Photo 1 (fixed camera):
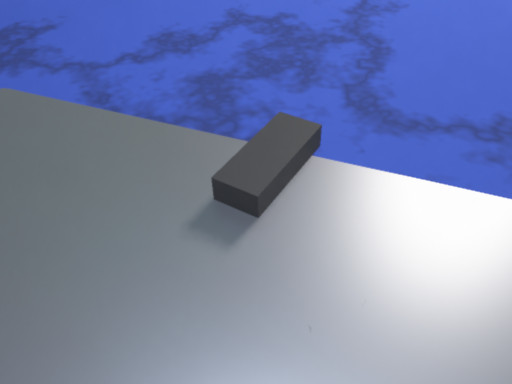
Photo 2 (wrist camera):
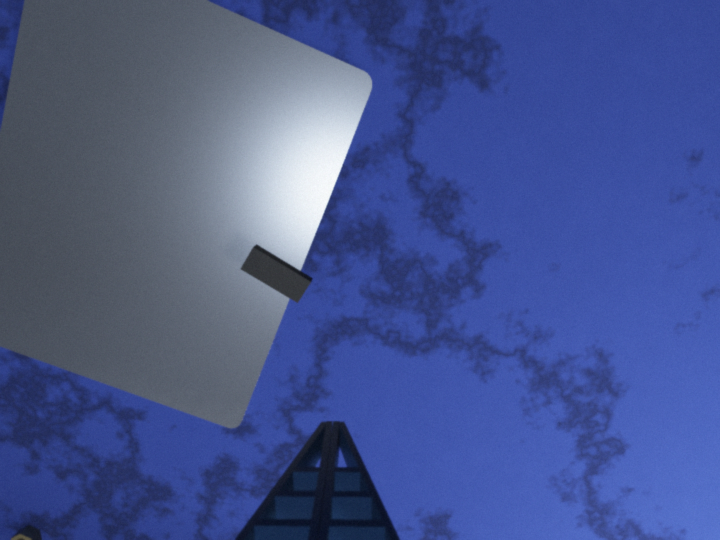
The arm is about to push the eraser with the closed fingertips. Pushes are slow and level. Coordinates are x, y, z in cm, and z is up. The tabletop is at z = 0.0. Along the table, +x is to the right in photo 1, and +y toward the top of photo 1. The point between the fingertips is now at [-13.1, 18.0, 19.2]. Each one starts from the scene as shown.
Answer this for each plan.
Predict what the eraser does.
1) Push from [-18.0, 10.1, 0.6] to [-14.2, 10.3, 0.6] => It slides, and turns counterclockwise by about 20° (seen from above).
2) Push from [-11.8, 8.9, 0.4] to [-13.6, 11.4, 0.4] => It slides, and turns clockwise by about 25° (seen from above).
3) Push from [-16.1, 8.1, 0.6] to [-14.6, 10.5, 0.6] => It slides along with almost no turn.
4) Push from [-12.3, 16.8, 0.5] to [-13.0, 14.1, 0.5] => It slides along with almost no turn.
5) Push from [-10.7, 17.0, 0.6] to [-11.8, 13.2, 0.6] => It slides, and turns clockwise by about 15° (seen from above).
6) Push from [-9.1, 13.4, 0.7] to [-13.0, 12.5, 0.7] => It slides, and turns counterclockwise by about 25° (seen from above).
